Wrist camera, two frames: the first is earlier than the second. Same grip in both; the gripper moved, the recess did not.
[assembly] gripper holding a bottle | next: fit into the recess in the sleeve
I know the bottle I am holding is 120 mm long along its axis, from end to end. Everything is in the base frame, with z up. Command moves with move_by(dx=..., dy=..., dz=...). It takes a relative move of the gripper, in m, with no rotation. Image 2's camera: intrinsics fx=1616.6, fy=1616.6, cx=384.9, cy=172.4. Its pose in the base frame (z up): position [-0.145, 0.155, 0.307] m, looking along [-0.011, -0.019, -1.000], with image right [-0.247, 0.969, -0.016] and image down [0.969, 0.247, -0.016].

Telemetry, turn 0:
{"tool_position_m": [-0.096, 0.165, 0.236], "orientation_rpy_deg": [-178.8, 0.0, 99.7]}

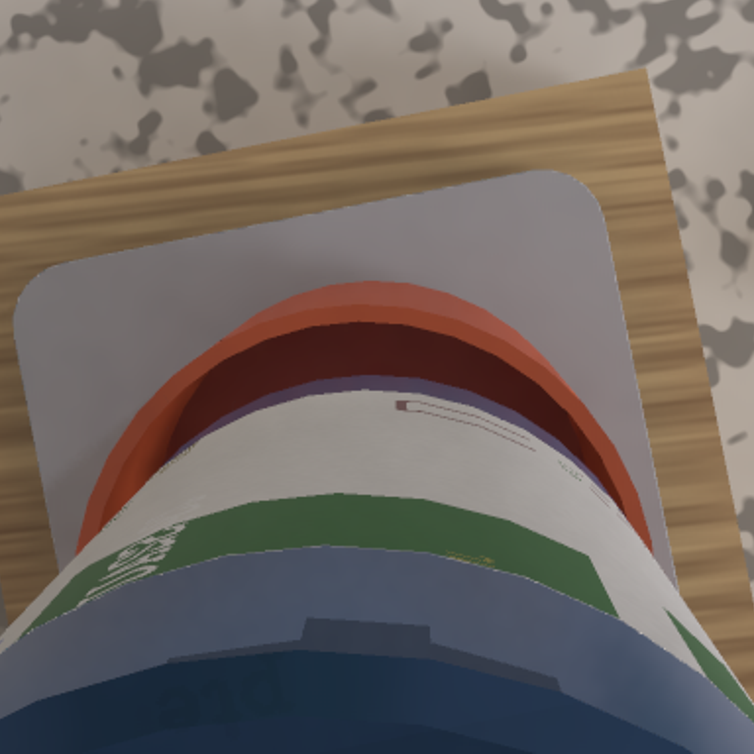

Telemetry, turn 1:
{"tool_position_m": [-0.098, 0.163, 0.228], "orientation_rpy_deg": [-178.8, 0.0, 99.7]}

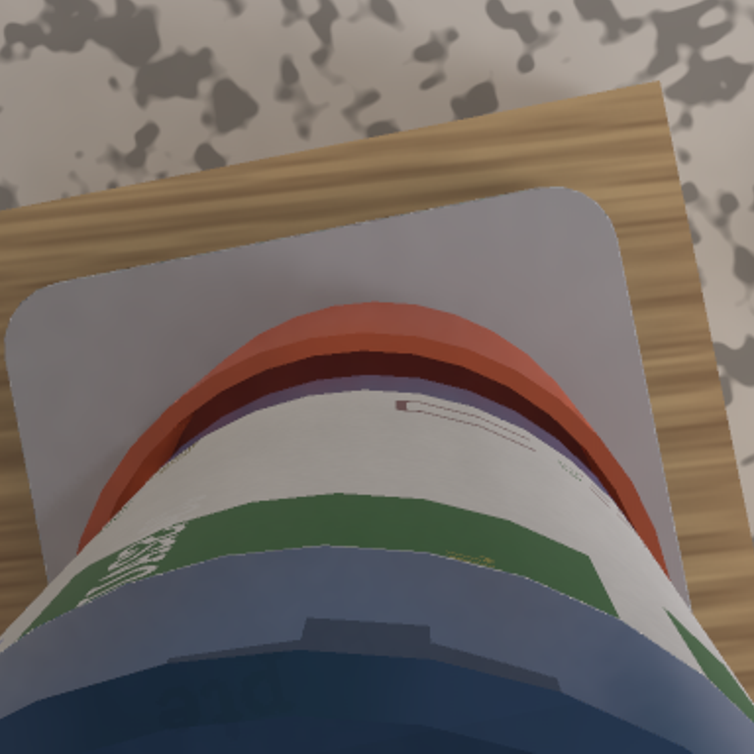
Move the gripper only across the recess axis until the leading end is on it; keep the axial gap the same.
move_by(dx=0.001, dy=-0.001, dz=0.000)
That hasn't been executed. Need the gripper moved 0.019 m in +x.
move_by(dx=0.019, dy=0.000, dz=0.000)
